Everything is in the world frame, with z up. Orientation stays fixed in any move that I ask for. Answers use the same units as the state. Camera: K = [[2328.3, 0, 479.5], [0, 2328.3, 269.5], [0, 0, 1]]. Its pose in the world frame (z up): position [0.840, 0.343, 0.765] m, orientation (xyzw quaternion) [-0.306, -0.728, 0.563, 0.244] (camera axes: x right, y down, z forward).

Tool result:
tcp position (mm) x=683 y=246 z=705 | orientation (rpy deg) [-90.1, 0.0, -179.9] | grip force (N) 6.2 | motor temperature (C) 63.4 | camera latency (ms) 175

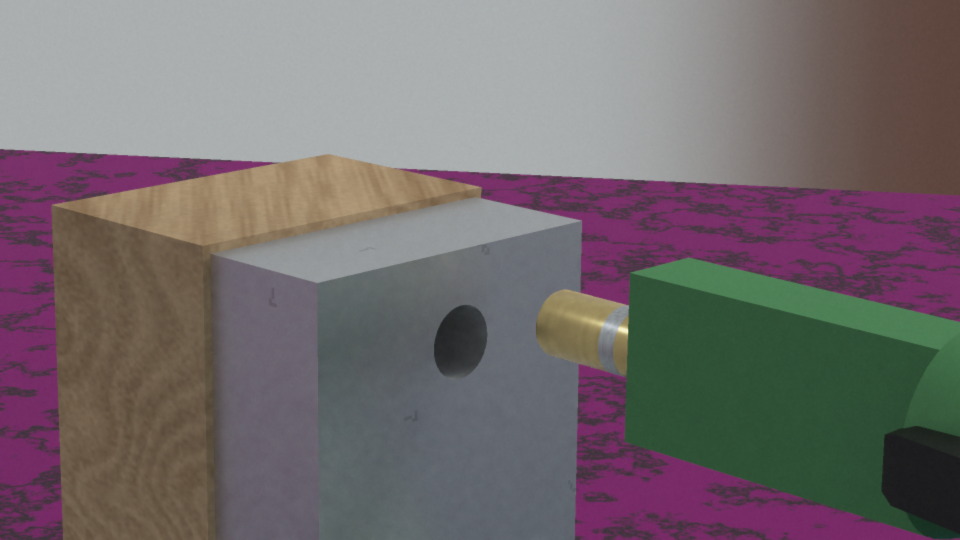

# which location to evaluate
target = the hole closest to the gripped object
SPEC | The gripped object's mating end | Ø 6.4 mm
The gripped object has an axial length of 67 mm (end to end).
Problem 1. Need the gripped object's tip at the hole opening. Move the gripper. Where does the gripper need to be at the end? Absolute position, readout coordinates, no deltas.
x=687 y=238 z=702
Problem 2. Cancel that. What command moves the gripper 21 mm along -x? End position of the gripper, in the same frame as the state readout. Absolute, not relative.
x=662 y=246 z=705
